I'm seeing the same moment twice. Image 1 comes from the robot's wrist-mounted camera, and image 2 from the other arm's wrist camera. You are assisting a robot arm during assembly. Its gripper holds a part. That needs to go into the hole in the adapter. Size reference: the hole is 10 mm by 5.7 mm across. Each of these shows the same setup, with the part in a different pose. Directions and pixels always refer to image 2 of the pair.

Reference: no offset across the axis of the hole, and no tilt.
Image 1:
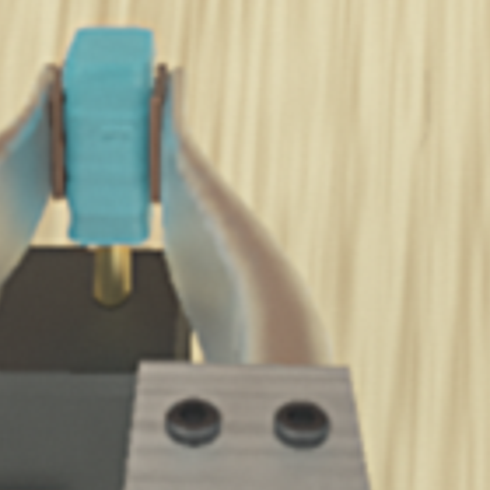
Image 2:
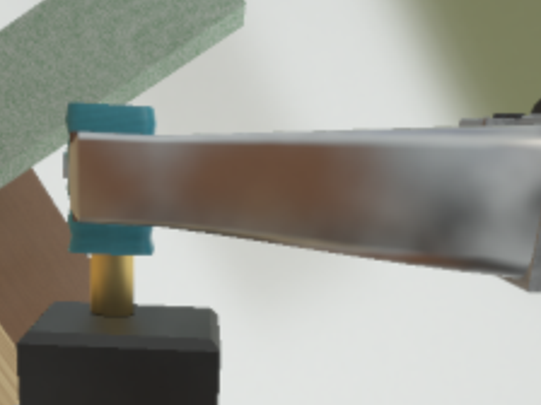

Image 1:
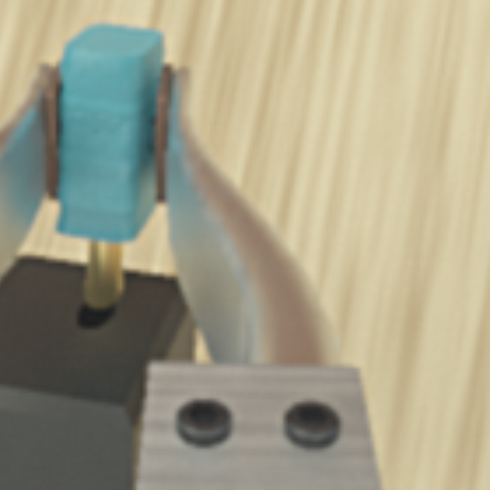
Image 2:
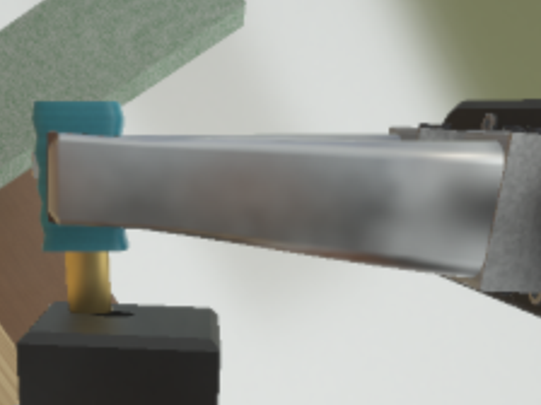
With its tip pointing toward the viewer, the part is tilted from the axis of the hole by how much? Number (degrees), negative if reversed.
1
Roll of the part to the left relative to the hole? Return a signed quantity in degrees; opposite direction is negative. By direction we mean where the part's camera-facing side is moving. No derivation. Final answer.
0
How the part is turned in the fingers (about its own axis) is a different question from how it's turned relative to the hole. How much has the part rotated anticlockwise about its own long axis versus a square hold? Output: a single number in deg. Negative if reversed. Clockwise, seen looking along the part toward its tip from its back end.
-11
